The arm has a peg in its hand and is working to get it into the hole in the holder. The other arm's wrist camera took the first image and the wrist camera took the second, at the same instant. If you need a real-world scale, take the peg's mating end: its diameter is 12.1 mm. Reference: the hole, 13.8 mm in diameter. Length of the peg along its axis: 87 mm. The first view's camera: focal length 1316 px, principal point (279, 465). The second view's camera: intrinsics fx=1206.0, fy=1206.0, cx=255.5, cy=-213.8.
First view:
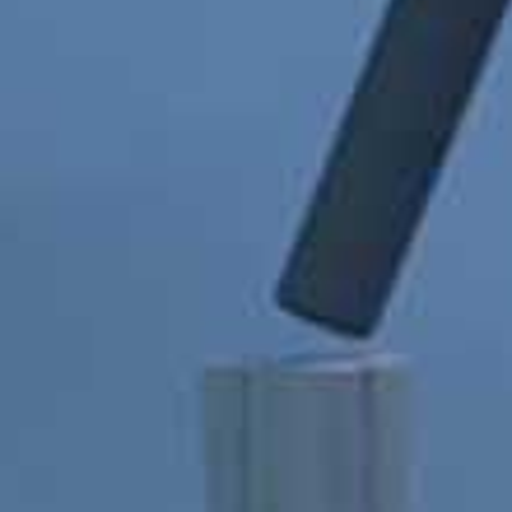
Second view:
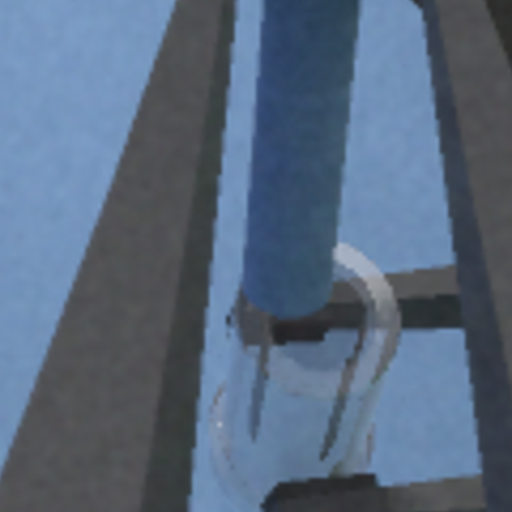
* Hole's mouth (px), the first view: (304, 360)
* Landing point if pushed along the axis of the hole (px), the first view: (320, 357)
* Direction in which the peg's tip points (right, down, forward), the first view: [-0.37, 0.91, 0.20]
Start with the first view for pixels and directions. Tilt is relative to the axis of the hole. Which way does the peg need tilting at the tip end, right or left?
Right
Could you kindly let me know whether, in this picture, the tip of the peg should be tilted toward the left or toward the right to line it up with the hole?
The tip should be tilted toward the right.
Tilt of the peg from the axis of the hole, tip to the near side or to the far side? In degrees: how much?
5° to the far side
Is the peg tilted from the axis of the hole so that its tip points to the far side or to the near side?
Far side
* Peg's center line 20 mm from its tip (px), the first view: (389, 151)
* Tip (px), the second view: (286, 291)
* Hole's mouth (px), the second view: (318, 312)
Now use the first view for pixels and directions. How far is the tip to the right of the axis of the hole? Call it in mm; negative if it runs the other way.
+2
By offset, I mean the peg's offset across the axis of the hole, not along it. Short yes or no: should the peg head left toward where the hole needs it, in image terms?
Yes
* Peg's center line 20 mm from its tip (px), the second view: (297, 163)
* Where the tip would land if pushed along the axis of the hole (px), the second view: (283, 305)
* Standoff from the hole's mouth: 4 mm
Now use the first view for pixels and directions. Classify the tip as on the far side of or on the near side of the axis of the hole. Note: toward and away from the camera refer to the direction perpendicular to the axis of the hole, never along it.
Far side
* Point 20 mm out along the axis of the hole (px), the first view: (301, 171)
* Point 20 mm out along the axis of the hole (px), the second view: (335, 237)
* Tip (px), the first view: (320, 322)
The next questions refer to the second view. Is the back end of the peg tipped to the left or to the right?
left
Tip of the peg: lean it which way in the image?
Left
